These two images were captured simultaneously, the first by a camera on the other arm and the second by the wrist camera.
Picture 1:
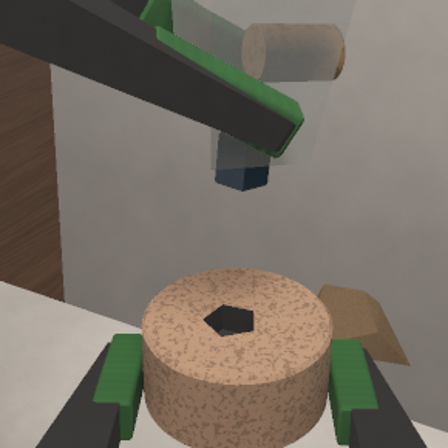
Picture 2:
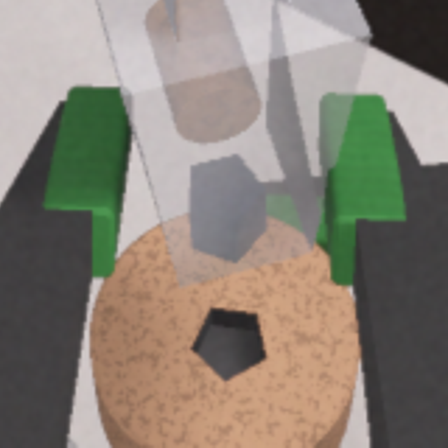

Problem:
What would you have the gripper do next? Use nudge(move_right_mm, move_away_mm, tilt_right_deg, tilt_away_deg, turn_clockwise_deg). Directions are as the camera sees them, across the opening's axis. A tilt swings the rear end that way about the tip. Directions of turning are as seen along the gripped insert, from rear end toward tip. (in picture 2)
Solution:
nudge(0.6, -1.2, 2, -4, 23)
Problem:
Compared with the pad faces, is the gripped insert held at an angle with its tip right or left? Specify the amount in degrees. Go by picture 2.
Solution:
Right, 3°
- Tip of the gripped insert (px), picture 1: (240, 180)
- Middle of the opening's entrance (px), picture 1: (230, 320)
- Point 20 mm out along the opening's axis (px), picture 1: (232, 223)
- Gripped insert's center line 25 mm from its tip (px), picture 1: (254, 34)
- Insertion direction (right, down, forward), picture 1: [-0.02, 0.91, 0.41]
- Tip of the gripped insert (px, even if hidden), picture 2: (226, 229)
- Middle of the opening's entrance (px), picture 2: (230, 341)
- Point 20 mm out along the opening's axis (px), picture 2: (231, 271)
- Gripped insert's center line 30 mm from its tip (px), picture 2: (216, 68)
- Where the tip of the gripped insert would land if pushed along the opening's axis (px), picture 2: (225, 331)
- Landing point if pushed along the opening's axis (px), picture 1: (237, 317)
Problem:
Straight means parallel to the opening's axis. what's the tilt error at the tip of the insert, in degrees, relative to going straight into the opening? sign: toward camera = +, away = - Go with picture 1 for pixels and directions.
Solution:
+3°
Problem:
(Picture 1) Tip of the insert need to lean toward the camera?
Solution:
No
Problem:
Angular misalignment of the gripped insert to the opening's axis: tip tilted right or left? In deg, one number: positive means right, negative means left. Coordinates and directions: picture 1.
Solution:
-4
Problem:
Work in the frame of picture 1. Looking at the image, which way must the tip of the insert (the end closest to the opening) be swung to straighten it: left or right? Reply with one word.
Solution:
right
